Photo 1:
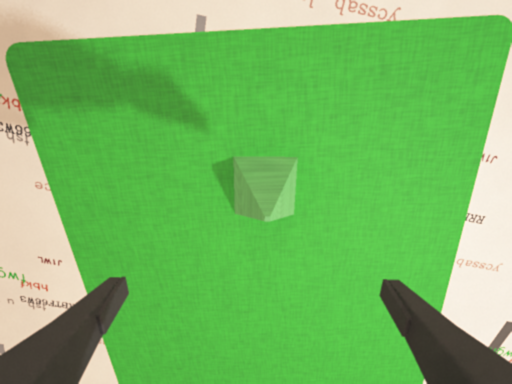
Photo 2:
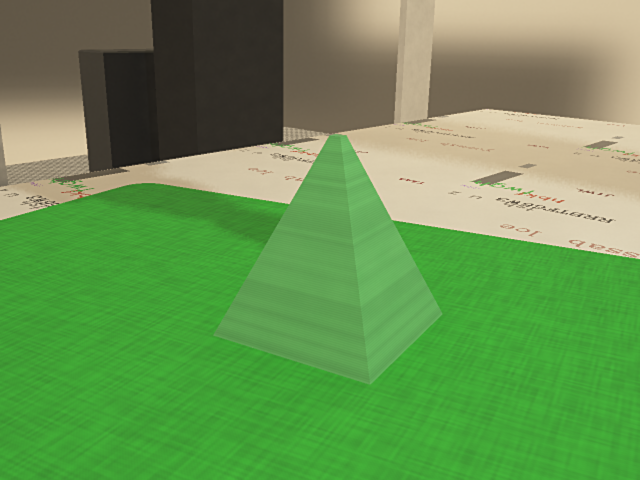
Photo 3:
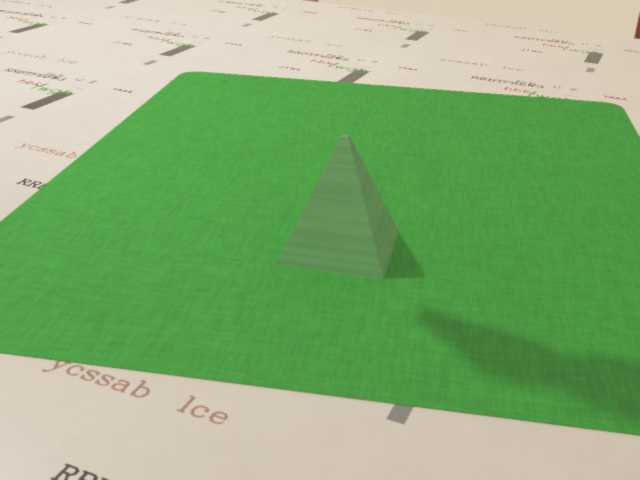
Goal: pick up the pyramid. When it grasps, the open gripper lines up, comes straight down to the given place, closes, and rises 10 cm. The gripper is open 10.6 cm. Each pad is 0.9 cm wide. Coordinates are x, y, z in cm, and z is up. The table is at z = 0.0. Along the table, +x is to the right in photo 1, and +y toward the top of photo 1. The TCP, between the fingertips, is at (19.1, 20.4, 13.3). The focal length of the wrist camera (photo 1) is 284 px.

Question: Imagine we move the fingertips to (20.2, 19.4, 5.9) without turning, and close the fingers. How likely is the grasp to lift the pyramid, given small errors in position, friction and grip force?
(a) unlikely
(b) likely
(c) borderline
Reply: c

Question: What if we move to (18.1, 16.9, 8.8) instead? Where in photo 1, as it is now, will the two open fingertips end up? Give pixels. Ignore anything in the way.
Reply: (152, 279) and (324, 280)
